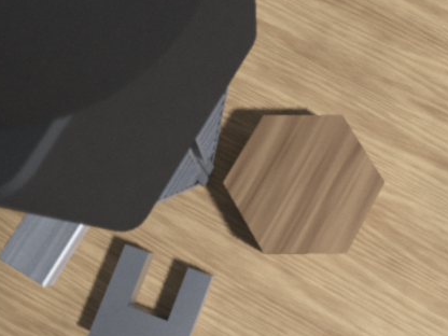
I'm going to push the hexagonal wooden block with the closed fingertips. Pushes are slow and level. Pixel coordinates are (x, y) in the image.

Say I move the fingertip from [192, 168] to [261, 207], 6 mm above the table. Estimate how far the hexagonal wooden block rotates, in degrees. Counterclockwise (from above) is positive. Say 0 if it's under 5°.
16
